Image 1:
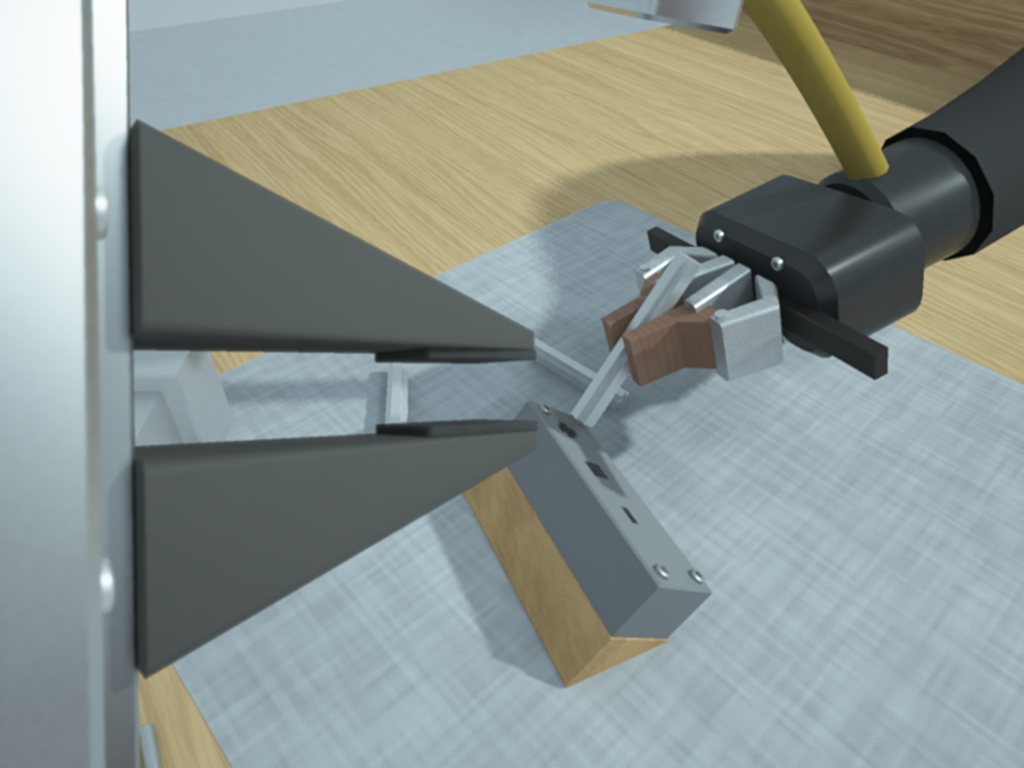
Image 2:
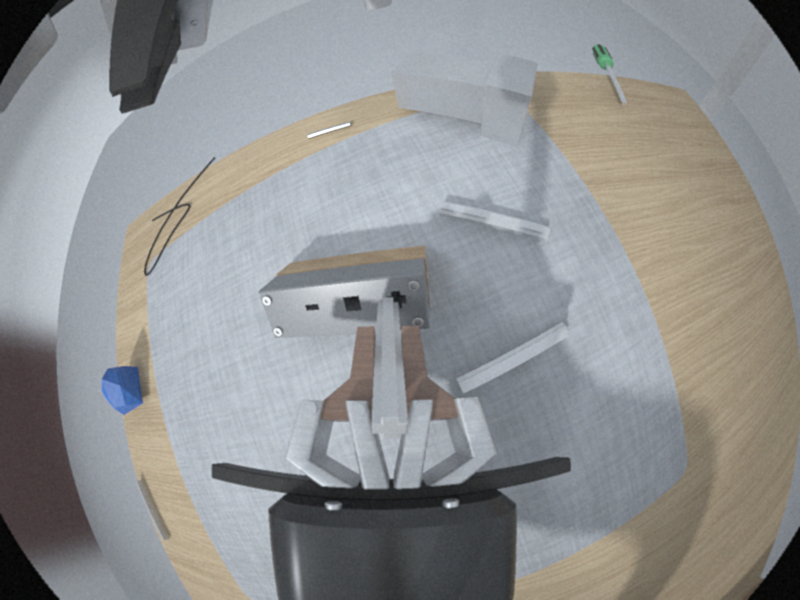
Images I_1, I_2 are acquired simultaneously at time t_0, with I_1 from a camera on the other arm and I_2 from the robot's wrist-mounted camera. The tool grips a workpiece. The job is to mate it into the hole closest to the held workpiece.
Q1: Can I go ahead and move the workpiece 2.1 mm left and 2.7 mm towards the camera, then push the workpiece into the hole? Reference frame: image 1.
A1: No. That move goes the wrong way. Tilt the workpiece's back end 5 degrees right and 5 degrees towards the camera, pivoting on its leading end. Twist it 8 degrees counterclockwise, as seen from its back end. Shift the workpiece 2.1 mm left and 2.7 mm away from the camera. Then push it straight in.
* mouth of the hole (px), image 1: (567, 430)
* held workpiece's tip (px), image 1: (581, 420)
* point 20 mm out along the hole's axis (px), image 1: (598, 392)
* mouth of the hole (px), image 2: (396, 299)
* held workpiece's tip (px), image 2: (388, 306)
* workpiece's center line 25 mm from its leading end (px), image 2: (388, 334)
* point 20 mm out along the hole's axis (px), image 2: (392, 319)
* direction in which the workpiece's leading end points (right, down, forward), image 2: [-0.05, -0.43, 0.90]
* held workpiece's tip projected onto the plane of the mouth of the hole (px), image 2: (389, 299)
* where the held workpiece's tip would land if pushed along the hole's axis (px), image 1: (570, 435)
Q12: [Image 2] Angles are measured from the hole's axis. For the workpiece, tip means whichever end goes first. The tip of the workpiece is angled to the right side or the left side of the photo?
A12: It is angled to the left side.
